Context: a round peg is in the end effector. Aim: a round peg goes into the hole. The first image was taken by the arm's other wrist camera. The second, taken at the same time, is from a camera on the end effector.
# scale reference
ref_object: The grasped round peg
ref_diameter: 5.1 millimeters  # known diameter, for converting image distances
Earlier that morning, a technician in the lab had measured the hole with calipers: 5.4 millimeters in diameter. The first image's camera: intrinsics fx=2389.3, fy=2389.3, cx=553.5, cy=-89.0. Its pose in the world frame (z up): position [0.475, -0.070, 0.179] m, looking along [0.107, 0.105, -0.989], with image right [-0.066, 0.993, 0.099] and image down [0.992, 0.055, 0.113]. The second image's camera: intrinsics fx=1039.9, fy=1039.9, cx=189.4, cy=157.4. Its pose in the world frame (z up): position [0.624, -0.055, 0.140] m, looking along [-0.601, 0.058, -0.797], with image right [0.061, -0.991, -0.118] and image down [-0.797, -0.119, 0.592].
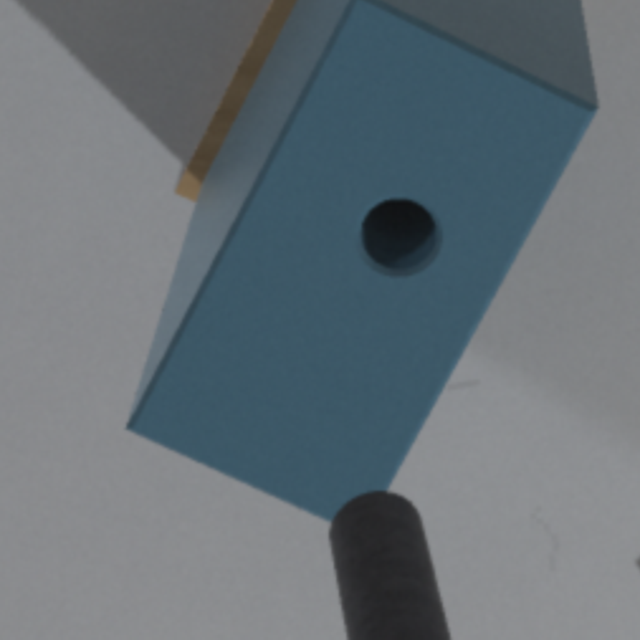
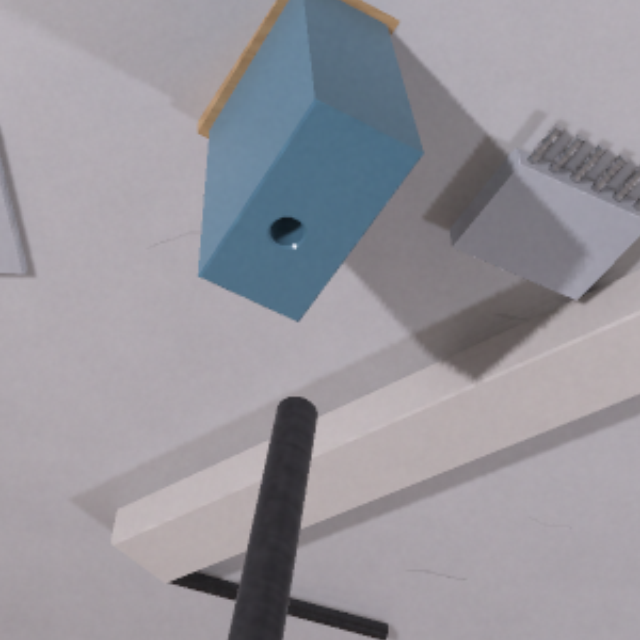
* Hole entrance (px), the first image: (398, 236)
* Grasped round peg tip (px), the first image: (376, 532)
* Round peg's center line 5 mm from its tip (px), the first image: (387, 585)
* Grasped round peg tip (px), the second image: (297, 413)
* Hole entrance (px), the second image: (287, 233)
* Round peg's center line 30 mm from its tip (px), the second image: (261, 607)
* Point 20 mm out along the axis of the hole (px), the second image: (291, 311)
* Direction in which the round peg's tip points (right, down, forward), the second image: [0.21, -0.41, 0.89]
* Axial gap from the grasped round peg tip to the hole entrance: 4.1 cm
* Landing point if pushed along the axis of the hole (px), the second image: (287, 228)
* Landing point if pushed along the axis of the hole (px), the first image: (397, 247)
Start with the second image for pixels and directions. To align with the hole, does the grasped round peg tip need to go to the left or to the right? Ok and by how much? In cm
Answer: 0.0 cm
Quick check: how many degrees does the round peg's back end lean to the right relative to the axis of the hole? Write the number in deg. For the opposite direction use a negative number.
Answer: -8
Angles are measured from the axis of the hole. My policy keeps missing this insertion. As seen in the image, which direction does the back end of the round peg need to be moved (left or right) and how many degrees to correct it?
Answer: Right, 8 degrees
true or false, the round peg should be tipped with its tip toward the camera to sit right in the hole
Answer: true
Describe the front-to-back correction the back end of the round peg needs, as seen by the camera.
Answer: Leaning away from the camera
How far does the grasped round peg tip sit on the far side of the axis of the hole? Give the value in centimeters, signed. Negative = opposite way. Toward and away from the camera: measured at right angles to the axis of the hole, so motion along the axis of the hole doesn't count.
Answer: -0.1
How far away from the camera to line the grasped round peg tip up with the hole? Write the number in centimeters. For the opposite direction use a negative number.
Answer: 0.1
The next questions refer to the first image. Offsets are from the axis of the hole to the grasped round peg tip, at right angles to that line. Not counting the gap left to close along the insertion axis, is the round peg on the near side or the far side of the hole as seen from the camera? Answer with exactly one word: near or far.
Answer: far
